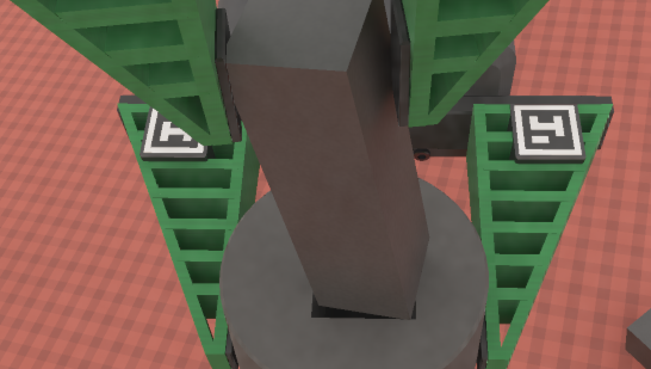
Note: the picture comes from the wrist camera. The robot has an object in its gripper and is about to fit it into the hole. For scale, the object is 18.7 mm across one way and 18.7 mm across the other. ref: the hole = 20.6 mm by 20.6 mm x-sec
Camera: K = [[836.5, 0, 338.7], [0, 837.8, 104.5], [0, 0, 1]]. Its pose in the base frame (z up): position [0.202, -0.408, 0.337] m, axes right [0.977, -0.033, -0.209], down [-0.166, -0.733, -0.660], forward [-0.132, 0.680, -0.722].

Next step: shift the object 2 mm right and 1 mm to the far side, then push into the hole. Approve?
Not yet. That move goes the wrong way. Tilt the object's tail end 8° right, pivoting on its tip. Roll it 13° counterclockwise, as seen from its tail end. Move the object 2 mm left and 1 mm to the far side. Then slide it straight in.
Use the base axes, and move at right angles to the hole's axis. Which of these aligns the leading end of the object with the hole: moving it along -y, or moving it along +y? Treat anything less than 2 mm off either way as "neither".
neither
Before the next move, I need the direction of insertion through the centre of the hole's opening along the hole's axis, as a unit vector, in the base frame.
[-0.17, 0.00, -0.99]
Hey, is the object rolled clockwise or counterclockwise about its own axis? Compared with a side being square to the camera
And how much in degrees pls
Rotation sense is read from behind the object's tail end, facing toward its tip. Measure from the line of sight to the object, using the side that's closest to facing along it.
28° clockwise
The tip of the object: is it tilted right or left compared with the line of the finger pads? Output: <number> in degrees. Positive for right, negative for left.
8
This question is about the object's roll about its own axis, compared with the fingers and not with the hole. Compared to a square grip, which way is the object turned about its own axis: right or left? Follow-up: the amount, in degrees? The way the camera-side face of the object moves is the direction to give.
20° left
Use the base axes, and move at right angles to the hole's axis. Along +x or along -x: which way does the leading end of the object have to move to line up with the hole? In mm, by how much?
2 mm -x
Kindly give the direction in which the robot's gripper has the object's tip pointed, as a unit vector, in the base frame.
[-0.03, 0.01, -1.00]
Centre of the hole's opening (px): x=364, y=272
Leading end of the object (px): x=375, y=270
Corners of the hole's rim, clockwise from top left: x=317, y=229, x=414, y=230, x=416, y=319, x=311, y=317
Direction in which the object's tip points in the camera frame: [0.18, 0.66, 0.73]
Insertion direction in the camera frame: [0.04, 0.68, 0.73]
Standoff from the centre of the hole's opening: 2 mm
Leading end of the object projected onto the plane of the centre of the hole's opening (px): x=375, y=275
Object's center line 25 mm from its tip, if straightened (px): x=373, y=196
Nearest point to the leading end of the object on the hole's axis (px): x=364, y=267
